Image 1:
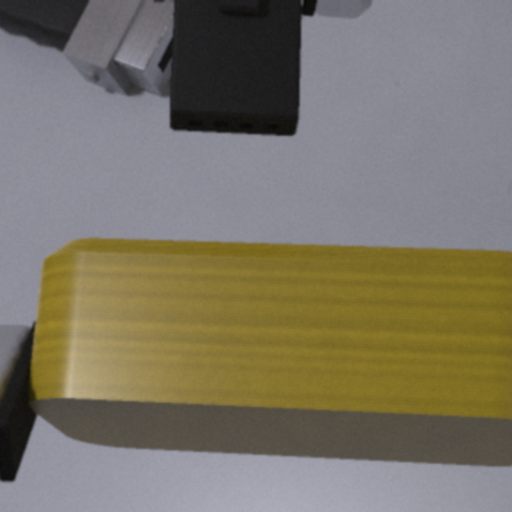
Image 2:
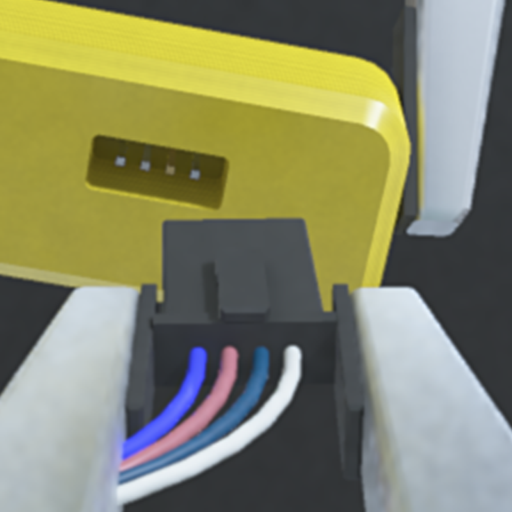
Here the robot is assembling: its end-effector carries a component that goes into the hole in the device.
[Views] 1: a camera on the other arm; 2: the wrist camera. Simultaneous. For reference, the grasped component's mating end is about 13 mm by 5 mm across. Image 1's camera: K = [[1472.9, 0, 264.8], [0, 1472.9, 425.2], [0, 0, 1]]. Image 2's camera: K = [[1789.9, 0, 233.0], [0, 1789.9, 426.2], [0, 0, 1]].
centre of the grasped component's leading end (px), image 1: (233,125)
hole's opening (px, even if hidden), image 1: (299,271)
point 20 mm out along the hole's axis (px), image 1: (312,82)
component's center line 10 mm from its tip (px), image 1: (236,33)
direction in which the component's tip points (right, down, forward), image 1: [-0.03, 0.98, -0.20]
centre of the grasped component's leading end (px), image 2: (233,243)
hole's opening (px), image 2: (157,173)
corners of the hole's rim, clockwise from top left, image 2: (92,133), (231,157), (220,212), (84,187)
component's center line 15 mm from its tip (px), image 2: (240,309)
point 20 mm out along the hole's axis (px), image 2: (147,247)
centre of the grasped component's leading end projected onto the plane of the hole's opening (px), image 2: (234,187)
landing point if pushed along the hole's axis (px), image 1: (221,269)
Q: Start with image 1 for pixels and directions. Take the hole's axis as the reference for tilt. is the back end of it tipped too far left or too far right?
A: left
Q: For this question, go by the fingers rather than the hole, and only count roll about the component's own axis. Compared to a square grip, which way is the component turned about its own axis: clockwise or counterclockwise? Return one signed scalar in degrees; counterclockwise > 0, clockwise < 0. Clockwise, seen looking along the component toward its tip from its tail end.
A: 0
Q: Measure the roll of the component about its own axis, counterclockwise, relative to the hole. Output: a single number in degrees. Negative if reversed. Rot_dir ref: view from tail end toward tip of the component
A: 10
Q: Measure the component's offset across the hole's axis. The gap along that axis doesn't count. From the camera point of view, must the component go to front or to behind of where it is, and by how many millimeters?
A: To front, 1.2 mm
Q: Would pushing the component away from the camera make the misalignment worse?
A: Yes
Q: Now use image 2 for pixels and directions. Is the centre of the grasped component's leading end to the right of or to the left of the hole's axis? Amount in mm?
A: 7.7 mm right
